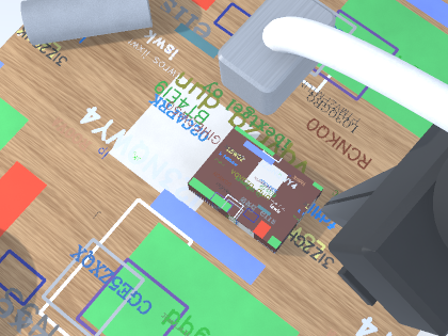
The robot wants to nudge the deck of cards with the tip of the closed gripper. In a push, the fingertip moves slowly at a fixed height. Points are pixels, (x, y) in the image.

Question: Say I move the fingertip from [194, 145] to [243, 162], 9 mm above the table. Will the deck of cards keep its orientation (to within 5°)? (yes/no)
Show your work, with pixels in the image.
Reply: In the image, it goes mostly right.
The center of mass is at [255, 188].
The push's line passes above the center of mass.
Pushing right, above the center of mass, turns it clockwise.
Answer: no
